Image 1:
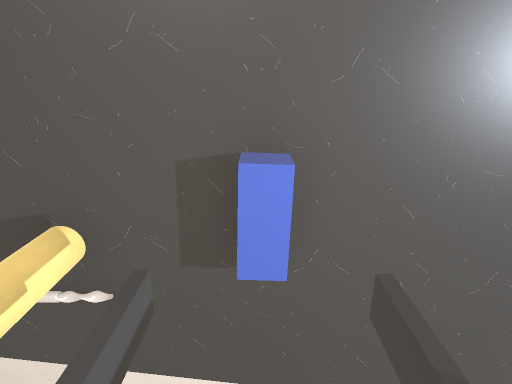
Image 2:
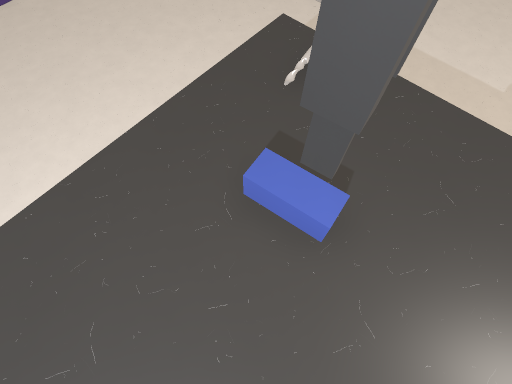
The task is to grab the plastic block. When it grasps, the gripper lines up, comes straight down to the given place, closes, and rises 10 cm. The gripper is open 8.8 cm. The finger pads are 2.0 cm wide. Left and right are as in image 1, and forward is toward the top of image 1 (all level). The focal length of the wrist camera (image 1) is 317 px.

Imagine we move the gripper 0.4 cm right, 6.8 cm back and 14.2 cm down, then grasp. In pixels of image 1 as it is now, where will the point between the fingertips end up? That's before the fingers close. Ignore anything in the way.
[263, 259]

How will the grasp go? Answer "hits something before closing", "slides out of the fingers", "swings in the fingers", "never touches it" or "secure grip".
secure grip

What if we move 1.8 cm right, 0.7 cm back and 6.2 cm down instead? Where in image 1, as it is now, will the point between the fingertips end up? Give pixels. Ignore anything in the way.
[290, 238]

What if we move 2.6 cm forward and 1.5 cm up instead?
[263, 253]

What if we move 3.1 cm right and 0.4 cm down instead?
[336, 288]
